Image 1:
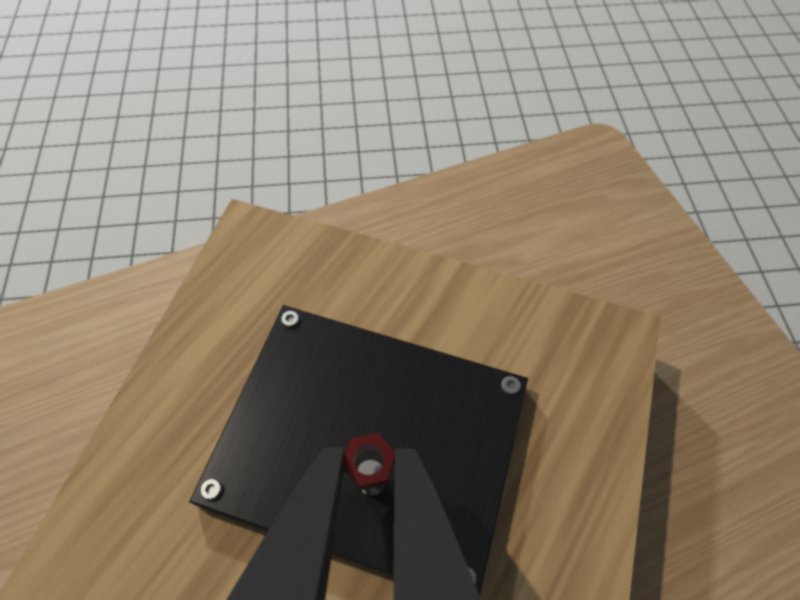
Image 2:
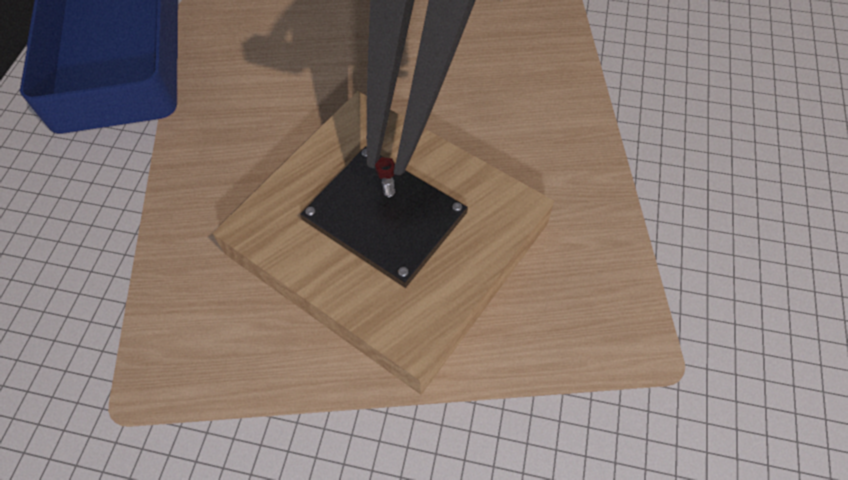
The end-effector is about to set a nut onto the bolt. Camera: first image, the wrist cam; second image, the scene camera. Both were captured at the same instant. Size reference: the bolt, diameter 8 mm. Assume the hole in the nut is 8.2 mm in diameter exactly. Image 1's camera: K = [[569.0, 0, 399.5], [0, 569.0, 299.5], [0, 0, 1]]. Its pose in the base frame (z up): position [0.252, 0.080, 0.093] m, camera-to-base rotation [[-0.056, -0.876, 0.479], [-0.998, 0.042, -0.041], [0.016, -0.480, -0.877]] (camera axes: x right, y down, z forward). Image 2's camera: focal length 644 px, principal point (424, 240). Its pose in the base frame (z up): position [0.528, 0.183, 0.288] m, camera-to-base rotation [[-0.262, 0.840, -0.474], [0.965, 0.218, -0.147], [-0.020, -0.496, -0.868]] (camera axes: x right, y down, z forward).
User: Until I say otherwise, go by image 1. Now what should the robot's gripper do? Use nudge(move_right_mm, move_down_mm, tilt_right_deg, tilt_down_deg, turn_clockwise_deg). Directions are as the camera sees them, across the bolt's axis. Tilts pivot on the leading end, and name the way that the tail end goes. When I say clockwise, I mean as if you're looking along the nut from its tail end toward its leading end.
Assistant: nudge(-0.1, 0.1, 0, 0, 0)
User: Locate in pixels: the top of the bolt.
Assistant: (370, 473)
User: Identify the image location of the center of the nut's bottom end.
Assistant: (369, 464)
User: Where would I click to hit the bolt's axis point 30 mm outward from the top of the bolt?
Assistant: (366, 447)
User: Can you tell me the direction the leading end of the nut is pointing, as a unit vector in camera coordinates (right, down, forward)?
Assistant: [-0.01, 0.48, 0.87]
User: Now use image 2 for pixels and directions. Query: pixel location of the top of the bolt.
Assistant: (387, 180)
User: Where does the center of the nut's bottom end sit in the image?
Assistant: (386, 171)
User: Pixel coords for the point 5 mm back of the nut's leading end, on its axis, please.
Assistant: (385, 166)
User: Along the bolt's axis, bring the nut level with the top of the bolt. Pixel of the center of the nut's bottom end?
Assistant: (387, 180)
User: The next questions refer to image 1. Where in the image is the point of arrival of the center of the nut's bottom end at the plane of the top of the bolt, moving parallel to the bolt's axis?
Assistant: (370, 472)
